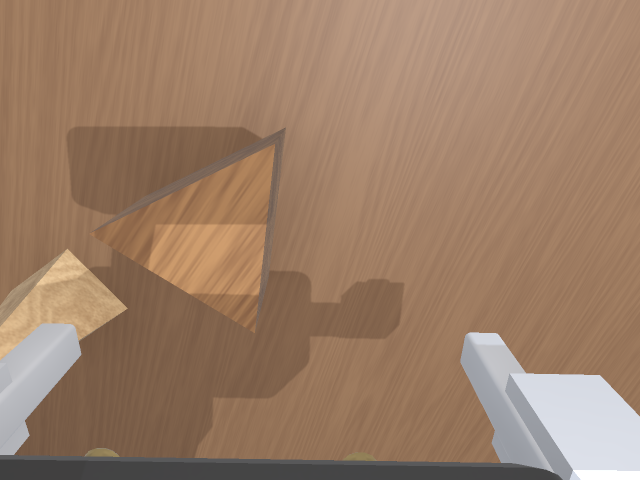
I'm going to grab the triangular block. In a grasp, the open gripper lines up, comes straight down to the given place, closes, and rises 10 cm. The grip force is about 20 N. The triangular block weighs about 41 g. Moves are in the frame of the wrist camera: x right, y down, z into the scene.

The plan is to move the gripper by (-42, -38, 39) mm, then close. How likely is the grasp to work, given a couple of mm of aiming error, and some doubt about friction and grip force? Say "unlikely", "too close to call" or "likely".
likely

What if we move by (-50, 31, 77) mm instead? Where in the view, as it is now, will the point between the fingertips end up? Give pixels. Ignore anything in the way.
(183, 365)

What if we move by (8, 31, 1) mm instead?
(302, 455)
